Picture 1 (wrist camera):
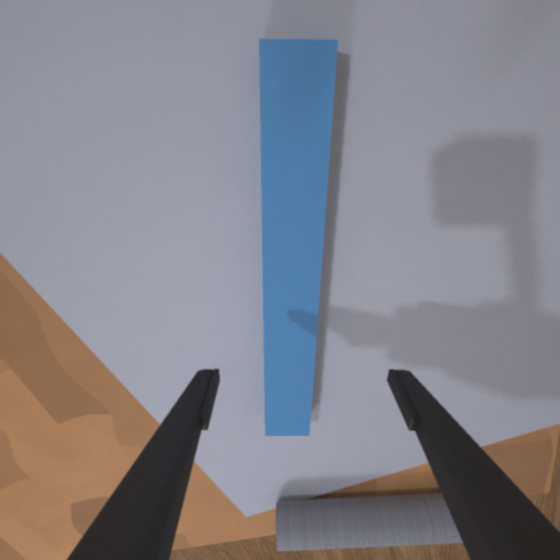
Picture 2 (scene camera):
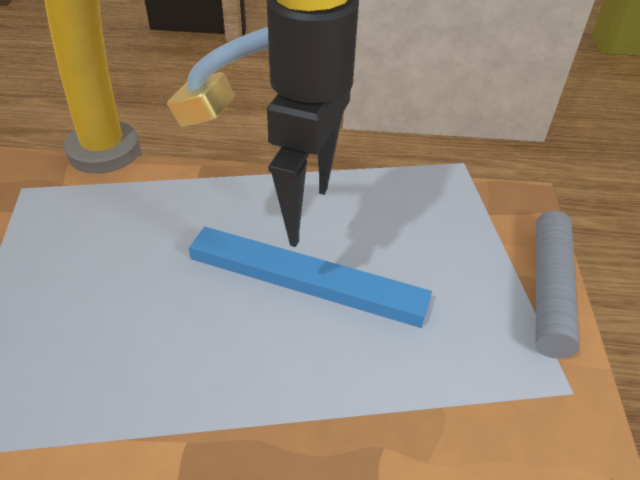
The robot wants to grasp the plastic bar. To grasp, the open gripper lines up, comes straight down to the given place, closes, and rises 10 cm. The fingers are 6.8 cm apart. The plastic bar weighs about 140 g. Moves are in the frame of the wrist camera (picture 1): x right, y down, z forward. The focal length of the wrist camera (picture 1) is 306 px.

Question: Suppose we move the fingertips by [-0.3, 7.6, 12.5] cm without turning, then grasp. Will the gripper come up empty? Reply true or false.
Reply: false

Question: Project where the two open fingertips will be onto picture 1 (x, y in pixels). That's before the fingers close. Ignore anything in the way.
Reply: [246, 419] and [330, 419]

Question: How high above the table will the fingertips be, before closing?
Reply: 0.6 cm

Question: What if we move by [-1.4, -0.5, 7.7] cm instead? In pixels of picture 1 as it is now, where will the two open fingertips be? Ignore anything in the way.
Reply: [221, 329] and [325, 329]

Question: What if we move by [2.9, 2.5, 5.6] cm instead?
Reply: [287, 387] and [402, 387]
